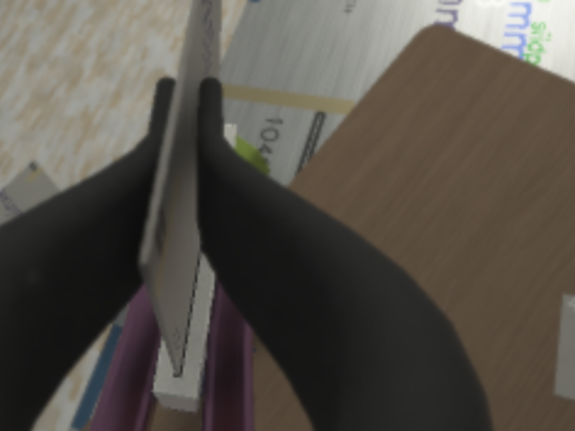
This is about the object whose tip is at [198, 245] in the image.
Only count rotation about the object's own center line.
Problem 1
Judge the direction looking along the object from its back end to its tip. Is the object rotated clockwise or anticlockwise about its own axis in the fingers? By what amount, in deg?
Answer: clockwise, 8.1°
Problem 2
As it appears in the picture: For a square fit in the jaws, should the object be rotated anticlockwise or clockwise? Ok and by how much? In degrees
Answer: anticlockwise, 8.1°
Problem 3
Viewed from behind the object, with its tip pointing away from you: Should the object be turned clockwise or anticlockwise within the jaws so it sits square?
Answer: anticlockwise
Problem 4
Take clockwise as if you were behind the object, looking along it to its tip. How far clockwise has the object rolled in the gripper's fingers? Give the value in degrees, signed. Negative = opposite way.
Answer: +8.1
